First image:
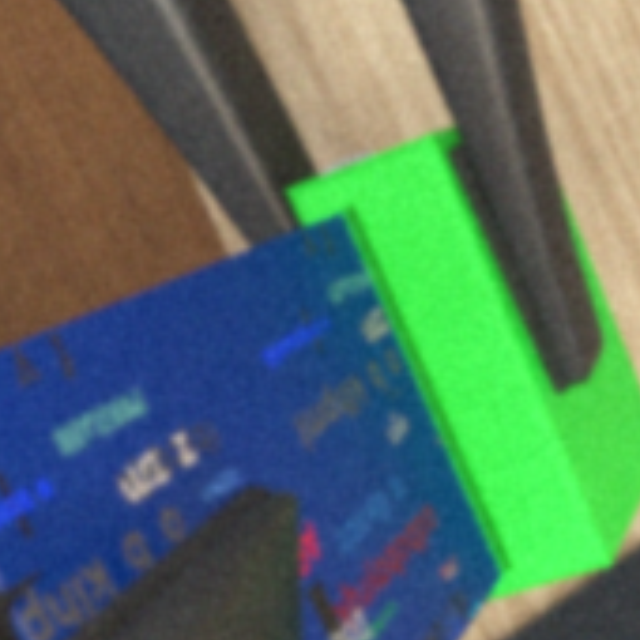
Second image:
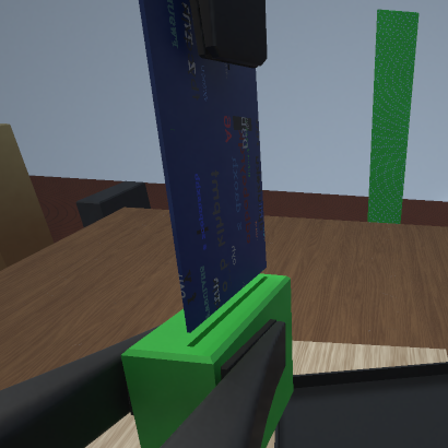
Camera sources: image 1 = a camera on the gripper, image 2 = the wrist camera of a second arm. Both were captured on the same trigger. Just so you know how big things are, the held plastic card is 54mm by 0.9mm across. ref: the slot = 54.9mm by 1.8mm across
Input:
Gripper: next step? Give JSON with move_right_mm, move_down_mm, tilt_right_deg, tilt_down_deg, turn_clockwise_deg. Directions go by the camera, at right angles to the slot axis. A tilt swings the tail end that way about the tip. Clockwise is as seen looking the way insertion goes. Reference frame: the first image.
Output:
{"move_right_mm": 0.1, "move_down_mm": 0.1, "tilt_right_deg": 0, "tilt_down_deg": 0, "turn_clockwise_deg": 0}
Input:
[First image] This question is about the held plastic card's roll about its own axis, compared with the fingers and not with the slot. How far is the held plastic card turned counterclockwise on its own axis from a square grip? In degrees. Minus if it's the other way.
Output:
24
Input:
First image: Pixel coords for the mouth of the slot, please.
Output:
(431, 394)
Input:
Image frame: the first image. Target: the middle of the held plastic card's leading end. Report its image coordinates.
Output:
(423, 400)
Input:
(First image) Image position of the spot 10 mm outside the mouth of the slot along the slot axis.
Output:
(407, 416)
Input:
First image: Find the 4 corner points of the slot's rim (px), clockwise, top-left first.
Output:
(344, 212), (356, 207), (513, 564), (501, 568)
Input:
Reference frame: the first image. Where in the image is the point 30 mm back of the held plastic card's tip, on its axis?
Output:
(339, 474)
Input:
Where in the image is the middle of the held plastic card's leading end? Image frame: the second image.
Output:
(235, 293)
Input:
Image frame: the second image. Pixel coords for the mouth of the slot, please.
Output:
(236, 304)
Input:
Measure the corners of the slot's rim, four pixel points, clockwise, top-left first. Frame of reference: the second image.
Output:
(187, 345), (263, 276), (268, 277), (194, 345)
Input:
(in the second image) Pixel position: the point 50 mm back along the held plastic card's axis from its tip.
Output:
(218, 104)
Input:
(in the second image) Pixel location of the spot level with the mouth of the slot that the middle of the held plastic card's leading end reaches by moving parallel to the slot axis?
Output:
(235, 304)
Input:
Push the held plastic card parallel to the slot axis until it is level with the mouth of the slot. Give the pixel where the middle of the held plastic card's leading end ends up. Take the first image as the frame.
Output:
(431, 393)
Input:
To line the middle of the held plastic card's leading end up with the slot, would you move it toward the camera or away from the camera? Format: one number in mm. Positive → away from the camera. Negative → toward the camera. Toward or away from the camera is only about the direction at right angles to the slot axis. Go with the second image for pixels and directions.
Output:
0.1
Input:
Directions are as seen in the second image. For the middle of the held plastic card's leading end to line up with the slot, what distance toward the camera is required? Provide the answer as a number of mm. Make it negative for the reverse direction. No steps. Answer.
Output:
-0.1
